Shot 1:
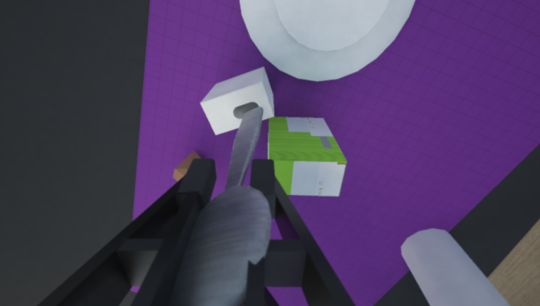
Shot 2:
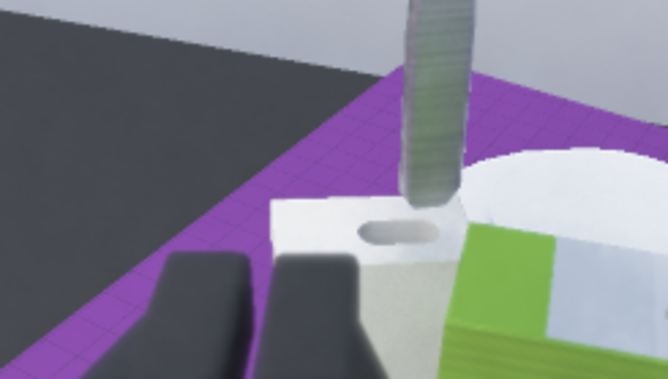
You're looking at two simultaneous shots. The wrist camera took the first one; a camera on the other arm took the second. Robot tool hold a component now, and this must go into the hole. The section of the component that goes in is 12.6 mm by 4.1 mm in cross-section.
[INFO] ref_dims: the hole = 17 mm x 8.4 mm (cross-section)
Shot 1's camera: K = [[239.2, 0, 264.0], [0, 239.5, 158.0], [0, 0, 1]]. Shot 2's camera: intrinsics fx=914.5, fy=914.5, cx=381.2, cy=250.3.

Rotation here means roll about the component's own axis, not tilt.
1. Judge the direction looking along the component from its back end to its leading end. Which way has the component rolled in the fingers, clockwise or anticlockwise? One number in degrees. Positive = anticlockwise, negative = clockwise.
+25.8
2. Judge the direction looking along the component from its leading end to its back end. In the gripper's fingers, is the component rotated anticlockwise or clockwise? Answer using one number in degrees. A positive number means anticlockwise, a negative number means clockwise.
-25.8
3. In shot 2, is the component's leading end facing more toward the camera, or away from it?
away
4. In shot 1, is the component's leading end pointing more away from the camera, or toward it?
away
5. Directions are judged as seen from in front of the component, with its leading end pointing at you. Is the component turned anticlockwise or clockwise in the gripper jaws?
clockwise
